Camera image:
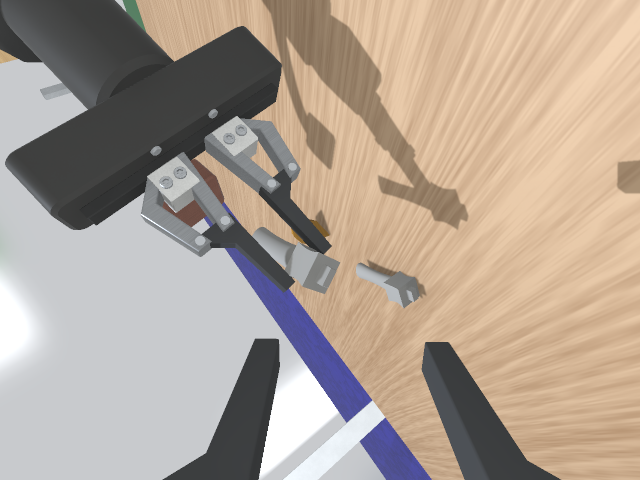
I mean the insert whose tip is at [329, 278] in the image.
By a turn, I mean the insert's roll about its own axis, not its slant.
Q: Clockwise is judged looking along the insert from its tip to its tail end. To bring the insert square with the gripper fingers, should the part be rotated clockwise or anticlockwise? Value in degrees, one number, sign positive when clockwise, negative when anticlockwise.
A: +28
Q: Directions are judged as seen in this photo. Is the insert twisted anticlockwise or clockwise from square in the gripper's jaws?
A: anticlockwise
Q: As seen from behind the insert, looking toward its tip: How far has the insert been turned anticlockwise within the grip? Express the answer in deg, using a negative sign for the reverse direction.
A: -28
